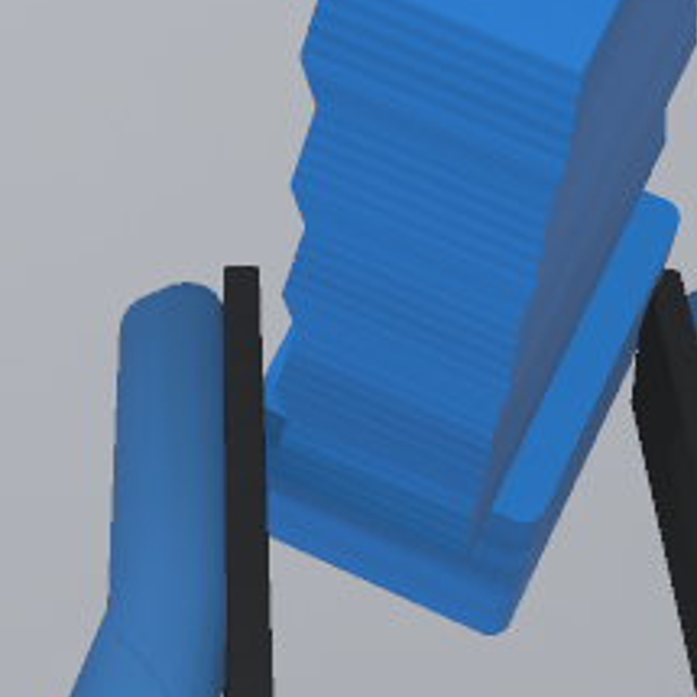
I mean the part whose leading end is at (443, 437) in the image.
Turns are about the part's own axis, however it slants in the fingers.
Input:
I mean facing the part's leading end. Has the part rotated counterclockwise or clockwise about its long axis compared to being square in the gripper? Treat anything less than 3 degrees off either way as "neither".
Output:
counterclockwise
